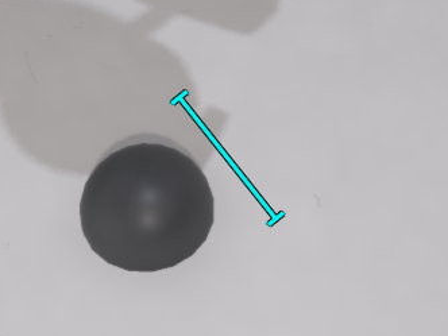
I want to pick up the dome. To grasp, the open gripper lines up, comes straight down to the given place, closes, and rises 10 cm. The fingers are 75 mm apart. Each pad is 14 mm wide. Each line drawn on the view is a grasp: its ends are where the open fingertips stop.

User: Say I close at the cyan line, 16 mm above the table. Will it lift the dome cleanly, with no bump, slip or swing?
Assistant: No
